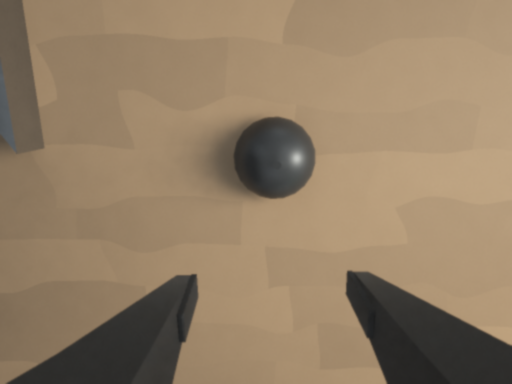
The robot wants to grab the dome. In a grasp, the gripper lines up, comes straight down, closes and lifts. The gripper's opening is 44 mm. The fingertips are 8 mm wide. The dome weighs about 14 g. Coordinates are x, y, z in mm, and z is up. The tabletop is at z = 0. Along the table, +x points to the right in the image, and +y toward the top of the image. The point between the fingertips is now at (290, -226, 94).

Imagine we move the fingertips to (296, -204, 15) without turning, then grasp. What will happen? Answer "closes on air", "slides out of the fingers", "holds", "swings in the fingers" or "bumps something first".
slides out of the fingers
